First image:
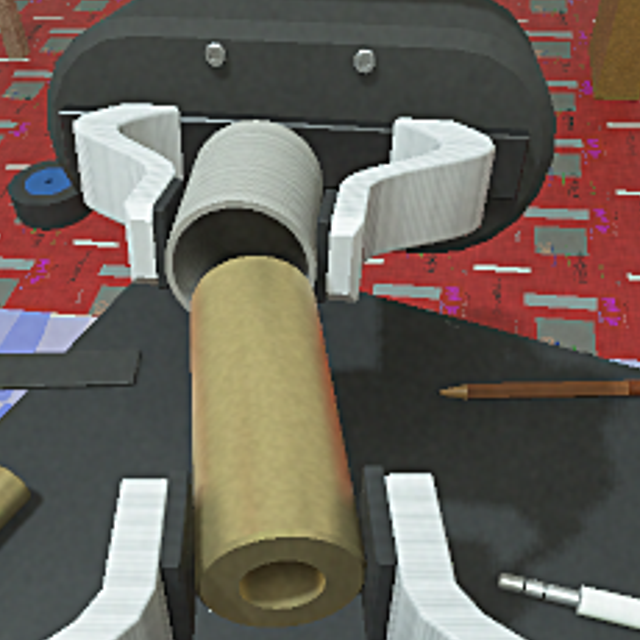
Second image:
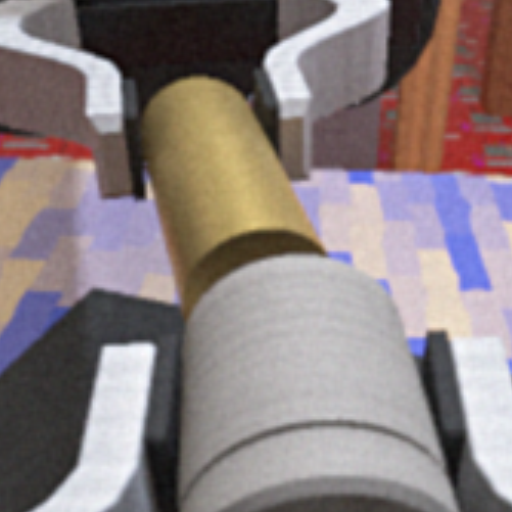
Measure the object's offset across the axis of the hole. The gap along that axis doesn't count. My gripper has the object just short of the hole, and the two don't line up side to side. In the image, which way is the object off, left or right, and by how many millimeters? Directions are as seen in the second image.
Left, 3.5 mm
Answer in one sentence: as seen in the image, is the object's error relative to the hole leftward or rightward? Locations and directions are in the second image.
Its error is leftward.
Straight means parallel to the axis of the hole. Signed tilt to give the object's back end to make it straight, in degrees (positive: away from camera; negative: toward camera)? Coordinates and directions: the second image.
-2°
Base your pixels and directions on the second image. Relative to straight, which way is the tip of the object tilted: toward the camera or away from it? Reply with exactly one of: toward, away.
toward
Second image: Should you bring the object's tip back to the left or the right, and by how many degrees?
The left, 9°
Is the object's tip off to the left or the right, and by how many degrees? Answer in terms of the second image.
The right, 9°
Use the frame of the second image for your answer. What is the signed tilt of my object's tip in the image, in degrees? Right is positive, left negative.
9°
